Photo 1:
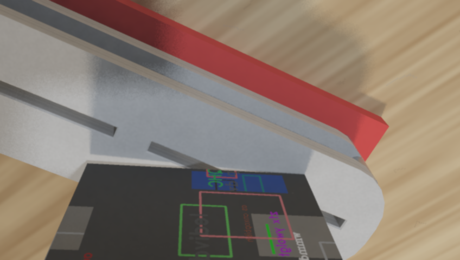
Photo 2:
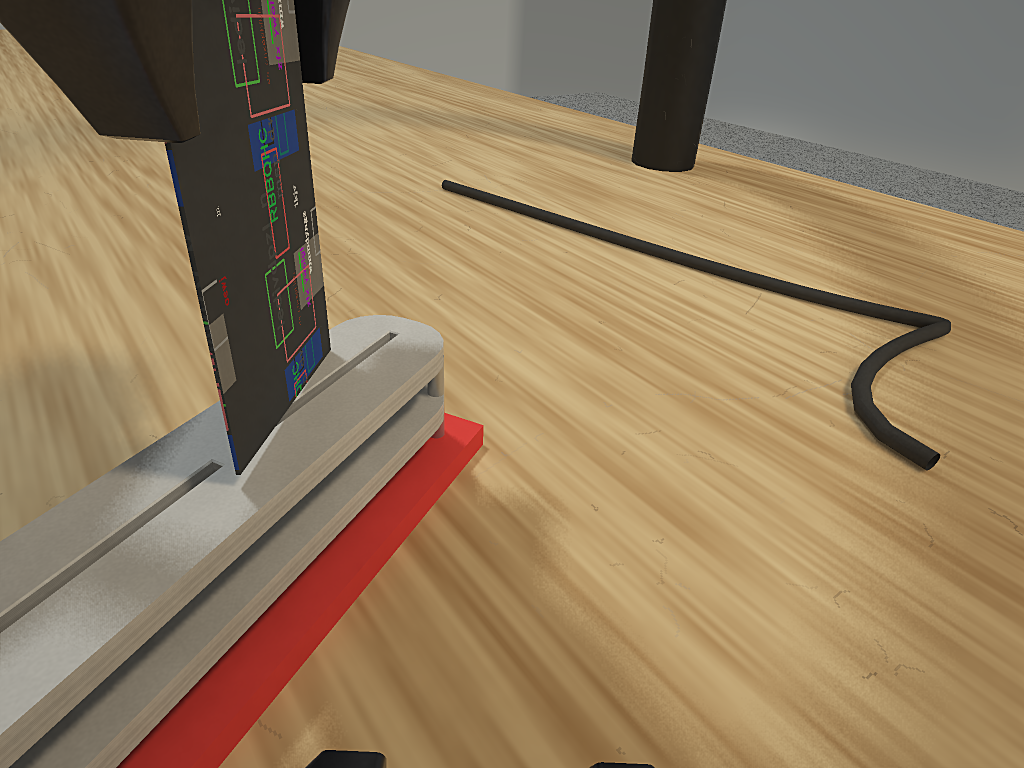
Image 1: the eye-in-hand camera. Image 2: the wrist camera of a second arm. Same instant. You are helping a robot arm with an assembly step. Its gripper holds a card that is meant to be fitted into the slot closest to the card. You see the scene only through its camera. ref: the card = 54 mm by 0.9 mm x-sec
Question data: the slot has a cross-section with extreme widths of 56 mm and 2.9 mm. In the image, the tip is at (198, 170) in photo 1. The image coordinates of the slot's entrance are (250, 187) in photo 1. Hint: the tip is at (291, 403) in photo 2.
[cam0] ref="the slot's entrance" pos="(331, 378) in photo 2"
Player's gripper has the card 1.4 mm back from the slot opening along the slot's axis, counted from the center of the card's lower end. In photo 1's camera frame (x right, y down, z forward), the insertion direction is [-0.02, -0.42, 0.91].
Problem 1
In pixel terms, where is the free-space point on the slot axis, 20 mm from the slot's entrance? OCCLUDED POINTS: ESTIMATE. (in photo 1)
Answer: (256, 236)

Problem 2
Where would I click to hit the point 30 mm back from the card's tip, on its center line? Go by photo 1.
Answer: (200, 248)

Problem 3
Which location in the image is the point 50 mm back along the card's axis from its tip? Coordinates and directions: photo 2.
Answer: (258, 182)

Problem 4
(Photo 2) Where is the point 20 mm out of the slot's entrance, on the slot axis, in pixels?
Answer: (322, 306)

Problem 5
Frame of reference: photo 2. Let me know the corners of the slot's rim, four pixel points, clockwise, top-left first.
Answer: (243, 437), (389, 331), (398, 333), (254, 441)

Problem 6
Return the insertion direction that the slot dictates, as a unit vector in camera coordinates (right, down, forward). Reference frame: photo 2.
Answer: [-0.05, 0.84, 0.54]

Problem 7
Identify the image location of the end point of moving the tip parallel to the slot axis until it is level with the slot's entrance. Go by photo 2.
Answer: (291, 408)

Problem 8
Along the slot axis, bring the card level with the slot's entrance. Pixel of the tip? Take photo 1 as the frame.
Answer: (198, 167)

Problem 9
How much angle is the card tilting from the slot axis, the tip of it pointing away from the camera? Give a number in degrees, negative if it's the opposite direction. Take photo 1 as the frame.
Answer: 0

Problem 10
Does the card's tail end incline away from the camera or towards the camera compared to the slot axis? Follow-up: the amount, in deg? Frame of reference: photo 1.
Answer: 0°

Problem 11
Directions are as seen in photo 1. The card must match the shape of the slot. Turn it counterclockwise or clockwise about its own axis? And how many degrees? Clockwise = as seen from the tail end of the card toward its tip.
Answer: Clockwise, 20°

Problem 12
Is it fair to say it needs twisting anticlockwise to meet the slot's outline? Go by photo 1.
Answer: No

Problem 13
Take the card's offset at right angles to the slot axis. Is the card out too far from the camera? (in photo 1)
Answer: No

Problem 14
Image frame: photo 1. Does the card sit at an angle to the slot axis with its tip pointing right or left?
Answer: Left

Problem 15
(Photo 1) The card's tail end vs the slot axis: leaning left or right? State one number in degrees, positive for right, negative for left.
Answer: 3

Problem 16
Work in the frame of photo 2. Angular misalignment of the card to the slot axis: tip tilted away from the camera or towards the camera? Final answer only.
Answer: Towards

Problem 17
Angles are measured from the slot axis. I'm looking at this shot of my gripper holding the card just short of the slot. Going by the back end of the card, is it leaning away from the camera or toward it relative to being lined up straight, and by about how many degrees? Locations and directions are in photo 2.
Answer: Away from the camera, 3°
